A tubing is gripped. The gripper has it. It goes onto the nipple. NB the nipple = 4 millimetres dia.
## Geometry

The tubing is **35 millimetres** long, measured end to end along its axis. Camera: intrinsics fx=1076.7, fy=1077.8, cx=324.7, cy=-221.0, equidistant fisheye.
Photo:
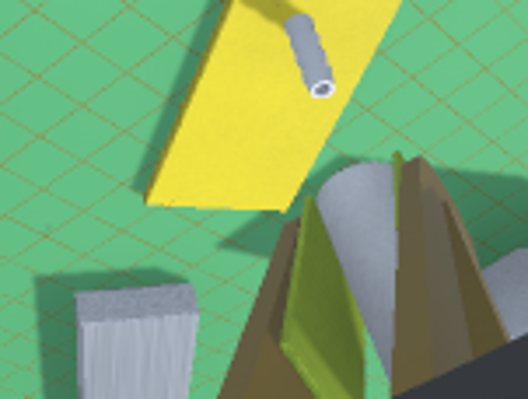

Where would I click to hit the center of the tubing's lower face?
(357, 189)
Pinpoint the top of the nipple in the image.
(322, 89)
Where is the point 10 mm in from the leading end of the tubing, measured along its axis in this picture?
(387, 257)
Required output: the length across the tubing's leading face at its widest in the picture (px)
88 px
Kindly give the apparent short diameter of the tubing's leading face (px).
50 px
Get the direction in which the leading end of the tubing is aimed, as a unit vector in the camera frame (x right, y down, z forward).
[-0.30, -0.48, 0.82]
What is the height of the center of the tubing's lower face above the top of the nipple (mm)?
17.3 mm
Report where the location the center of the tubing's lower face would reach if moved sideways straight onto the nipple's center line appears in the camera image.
(362, 195)
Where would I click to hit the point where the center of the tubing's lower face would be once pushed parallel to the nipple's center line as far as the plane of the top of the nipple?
(317, 82)
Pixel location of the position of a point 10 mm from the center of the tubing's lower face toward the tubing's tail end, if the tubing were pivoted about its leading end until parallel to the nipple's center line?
(384, 258)
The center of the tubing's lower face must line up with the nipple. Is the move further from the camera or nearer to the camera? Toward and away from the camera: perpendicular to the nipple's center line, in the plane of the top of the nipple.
further
